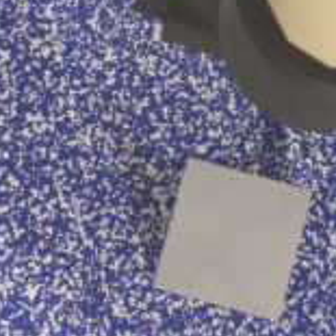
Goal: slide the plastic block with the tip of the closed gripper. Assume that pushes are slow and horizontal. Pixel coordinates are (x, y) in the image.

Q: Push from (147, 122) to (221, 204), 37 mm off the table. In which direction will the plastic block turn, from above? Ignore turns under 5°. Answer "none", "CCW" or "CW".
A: CW
